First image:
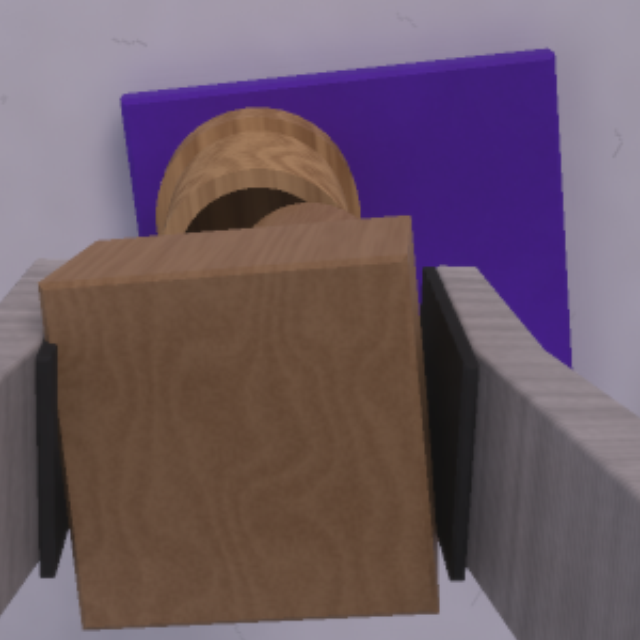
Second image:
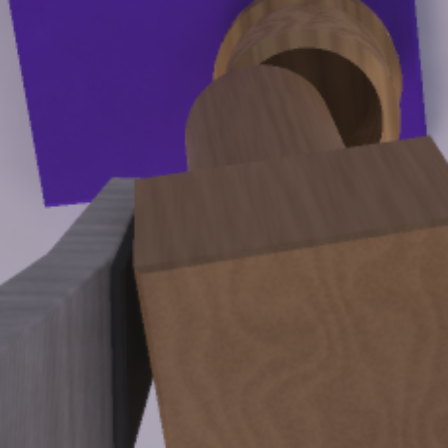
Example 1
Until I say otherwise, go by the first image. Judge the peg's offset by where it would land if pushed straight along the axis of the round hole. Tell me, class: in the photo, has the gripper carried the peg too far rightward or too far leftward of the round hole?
It has carried it too far rightward.
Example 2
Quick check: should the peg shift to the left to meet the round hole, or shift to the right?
It should shift to the left.
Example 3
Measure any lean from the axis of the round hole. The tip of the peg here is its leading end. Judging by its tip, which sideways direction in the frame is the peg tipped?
Right
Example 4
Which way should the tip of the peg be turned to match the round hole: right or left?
Left
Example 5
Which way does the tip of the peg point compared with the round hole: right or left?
Right
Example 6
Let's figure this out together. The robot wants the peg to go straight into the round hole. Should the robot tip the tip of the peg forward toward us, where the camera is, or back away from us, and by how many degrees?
Forward toward us, 6 degrees.
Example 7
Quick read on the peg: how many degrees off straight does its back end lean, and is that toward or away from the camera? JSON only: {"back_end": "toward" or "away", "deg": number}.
{"back_end": "toward", "deg": 6}
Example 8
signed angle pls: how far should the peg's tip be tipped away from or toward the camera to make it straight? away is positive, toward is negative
-6°
